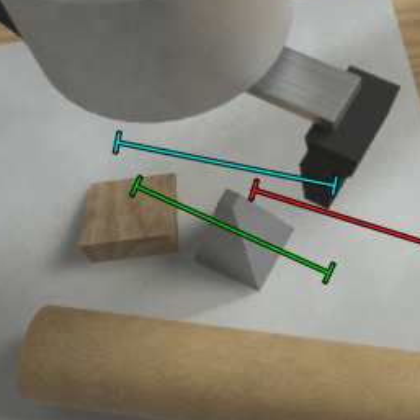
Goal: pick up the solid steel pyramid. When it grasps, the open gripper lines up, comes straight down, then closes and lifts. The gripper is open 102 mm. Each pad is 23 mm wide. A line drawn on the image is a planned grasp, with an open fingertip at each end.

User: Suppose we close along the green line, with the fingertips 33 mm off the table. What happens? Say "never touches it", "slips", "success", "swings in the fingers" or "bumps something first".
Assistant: success
